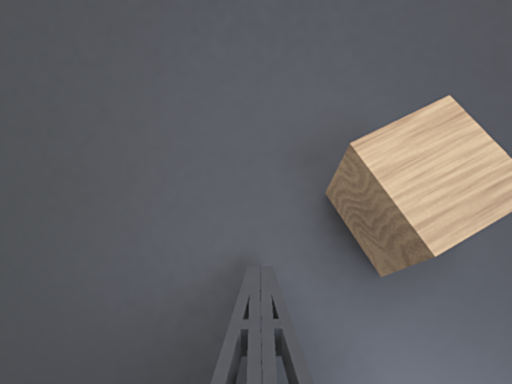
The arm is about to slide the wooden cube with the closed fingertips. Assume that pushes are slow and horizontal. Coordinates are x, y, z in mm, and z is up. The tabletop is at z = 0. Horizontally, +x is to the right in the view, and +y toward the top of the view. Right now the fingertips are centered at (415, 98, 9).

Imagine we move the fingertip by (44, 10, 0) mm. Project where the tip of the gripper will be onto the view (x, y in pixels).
(386, 247)

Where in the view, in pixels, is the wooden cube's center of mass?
(412, 192)

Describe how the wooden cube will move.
It slides, and turns counterclockwise by about 15° (seen from above).

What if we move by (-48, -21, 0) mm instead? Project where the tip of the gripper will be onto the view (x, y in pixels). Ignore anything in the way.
(106, 348)
